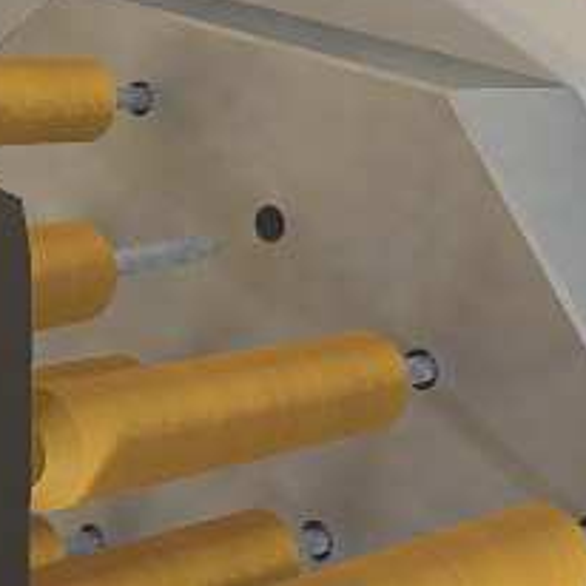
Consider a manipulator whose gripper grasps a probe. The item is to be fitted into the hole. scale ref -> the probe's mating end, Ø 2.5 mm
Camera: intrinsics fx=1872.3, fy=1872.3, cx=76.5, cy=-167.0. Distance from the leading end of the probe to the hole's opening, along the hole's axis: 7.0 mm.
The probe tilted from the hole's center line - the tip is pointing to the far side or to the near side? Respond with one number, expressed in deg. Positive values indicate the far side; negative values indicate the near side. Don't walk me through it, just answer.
7

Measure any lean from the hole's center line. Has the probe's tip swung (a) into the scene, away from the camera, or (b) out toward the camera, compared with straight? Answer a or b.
a

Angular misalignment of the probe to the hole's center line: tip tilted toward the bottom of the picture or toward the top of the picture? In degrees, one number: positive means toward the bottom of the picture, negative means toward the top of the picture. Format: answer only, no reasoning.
-2

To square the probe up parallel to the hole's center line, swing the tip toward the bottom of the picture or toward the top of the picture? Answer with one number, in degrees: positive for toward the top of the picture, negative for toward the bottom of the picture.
-2

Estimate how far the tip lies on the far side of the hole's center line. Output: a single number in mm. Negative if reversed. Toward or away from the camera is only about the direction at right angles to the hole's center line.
1.1

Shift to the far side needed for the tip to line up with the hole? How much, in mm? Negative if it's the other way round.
-1.1

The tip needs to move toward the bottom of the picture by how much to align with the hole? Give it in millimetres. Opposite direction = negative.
-1.6

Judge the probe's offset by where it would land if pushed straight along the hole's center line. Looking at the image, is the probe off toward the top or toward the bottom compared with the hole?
It's off toward the bottom of the image.

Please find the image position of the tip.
[221, 244]

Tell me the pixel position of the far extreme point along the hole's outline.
[255, 225]

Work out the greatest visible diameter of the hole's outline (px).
38 px

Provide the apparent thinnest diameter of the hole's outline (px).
30 px

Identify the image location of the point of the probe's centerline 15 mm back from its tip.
[138, 259]

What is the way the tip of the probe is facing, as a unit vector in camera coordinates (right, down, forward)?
[0.60, 0.08, 0.80]

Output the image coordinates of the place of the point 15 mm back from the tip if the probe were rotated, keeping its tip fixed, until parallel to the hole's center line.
[123, 255]

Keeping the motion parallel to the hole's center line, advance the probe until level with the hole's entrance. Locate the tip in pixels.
[263, 240]
